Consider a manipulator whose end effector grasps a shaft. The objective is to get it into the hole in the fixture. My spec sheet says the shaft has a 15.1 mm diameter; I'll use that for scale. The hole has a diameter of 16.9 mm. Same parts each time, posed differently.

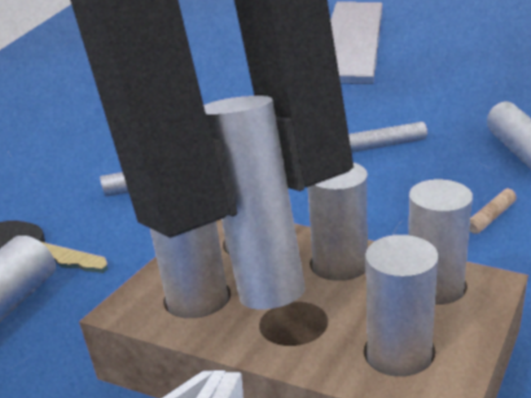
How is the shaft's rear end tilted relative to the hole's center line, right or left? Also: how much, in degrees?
Left, 5 degrees
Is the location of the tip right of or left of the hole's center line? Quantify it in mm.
Left, 4 mm
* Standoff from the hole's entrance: 11 mm

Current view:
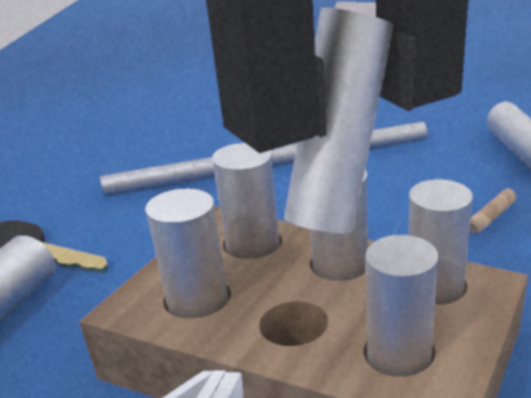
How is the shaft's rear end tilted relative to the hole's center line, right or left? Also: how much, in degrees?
Right, 14 degrees
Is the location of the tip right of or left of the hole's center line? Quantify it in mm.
Right, 7 mm
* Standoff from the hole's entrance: 29 mm

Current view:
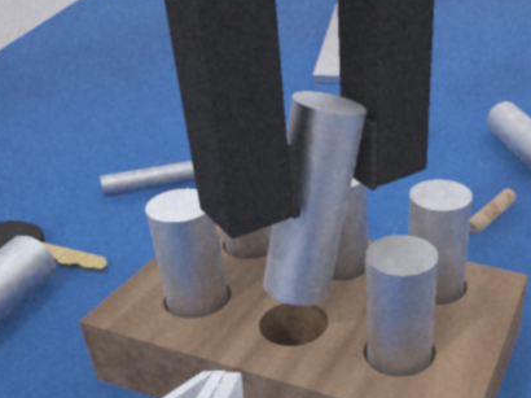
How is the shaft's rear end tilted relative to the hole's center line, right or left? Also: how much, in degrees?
Right, 13 degrees
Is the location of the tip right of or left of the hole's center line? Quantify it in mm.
Right, 1 mm
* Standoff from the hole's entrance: 13 mm

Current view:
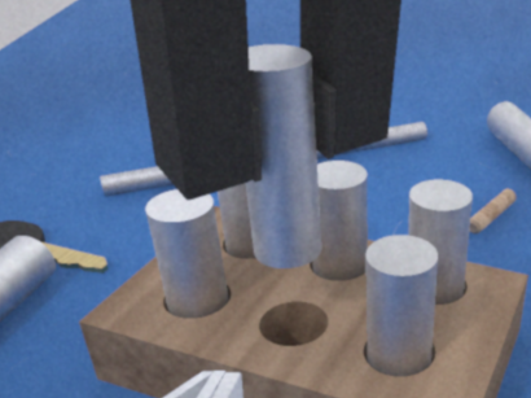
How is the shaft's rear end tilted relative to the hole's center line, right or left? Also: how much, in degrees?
0 degrees
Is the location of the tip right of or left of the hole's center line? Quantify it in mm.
0 mm
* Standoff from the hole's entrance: 22 mm

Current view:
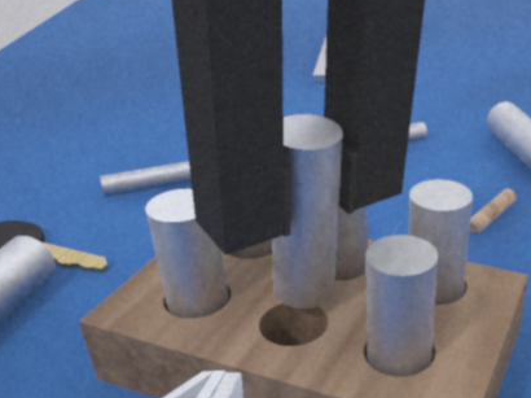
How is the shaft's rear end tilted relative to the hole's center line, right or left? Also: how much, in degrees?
Right, 4 degrees
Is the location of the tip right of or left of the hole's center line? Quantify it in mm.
Right, 3 mm
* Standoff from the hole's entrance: 5 mm

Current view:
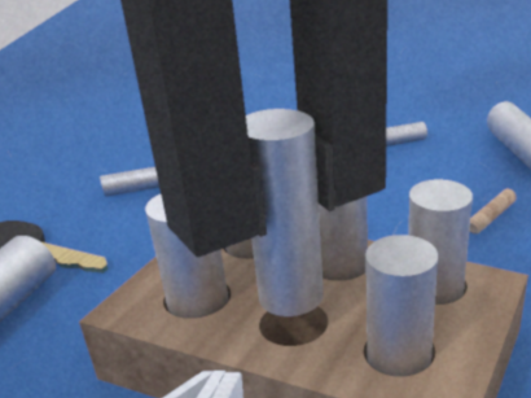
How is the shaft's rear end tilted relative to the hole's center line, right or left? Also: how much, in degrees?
0 degrees
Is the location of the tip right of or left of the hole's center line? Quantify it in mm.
0 mm
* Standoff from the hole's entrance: 8 mm
